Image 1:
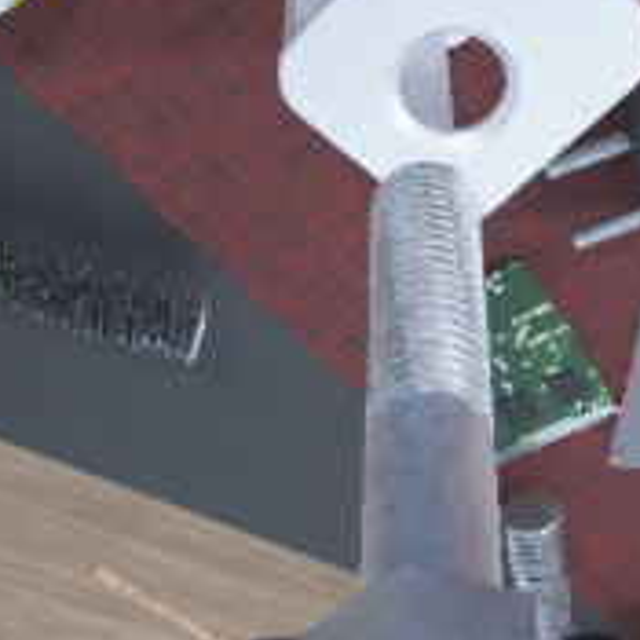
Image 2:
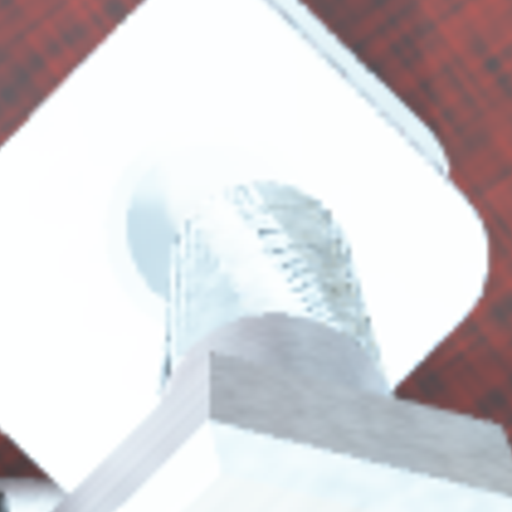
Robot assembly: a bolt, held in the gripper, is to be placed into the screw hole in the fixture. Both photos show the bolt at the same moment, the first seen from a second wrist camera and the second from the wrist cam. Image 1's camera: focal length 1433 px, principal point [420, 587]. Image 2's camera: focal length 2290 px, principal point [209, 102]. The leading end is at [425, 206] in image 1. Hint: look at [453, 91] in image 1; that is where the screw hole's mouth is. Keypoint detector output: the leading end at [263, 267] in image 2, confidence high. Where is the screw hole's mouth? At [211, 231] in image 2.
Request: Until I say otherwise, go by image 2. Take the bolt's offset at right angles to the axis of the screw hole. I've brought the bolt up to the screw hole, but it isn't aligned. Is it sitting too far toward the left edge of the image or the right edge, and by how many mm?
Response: The right edge, 5.6 mm

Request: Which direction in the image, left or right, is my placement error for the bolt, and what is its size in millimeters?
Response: Right, 5.6 mm

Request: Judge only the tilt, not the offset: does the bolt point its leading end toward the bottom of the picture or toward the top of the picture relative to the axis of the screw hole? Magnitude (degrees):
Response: Up, 2°

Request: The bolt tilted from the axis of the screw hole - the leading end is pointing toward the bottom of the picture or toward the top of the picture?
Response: Up

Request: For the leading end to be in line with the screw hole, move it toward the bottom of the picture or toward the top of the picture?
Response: Down

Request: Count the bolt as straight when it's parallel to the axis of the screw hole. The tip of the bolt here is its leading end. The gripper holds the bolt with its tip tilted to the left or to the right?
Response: The tip is tilted to the left.

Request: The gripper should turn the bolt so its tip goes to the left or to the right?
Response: So the tip goes to the right.

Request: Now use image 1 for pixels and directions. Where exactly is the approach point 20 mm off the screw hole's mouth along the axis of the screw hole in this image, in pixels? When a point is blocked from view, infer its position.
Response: [460, 161]

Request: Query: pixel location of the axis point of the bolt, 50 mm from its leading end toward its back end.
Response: [429, 431]

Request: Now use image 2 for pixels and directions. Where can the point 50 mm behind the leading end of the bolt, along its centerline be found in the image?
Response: [274, 425]

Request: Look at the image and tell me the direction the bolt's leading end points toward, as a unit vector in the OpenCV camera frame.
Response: [0.01, -0.13, 0.99]

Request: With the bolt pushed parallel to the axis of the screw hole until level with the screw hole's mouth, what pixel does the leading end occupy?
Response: [267, 217]

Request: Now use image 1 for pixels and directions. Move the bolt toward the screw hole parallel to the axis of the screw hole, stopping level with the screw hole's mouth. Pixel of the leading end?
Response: [418, 100]
